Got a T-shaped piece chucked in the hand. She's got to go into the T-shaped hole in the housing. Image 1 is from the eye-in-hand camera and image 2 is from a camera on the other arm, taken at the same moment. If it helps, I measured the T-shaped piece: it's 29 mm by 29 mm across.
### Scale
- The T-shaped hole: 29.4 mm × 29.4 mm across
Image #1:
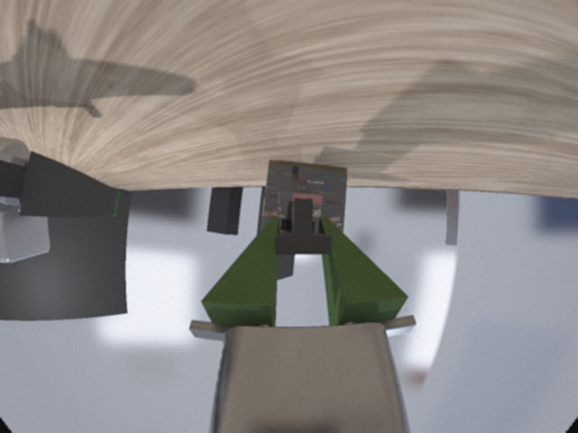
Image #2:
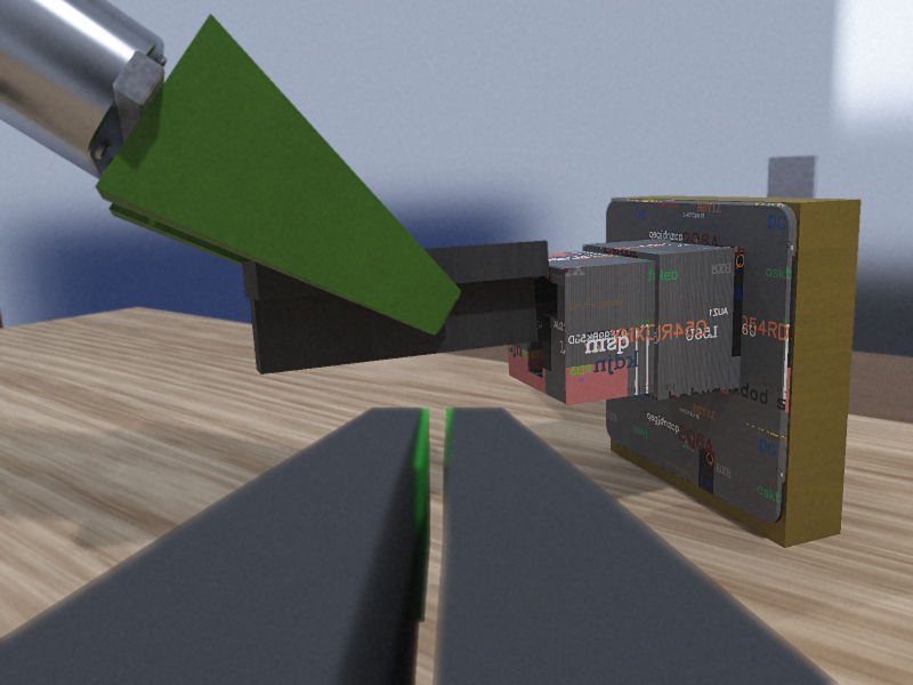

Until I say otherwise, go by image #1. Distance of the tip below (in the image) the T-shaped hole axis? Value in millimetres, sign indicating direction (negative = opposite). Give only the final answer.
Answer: 10.9
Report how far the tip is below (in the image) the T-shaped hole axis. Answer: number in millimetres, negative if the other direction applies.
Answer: 10.9
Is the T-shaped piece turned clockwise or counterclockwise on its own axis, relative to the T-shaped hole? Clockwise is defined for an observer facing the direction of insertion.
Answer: counterclockwise
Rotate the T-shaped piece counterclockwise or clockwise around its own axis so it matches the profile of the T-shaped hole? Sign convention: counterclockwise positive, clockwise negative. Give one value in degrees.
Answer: -5.7
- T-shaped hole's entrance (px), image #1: (299, 214)
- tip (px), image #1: (297, 227)
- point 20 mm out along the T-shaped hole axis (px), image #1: (300, 213)
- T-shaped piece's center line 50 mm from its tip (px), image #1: (300, 226)
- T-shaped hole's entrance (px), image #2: (534, 326)
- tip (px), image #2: (527, 291)
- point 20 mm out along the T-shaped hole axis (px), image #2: (472, 333)
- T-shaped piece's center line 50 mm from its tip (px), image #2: (362, 306)
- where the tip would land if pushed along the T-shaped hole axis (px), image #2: (534, 290)
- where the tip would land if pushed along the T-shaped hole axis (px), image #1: (297, 227)
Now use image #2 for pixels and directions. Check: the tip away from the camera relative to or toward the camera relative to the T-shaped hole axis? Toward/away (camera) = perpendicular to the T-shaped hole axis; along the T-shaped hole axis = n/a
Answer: toward
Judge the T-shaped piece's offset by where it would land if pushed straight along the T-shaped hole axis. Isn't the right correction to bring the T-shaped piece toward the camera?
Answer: No
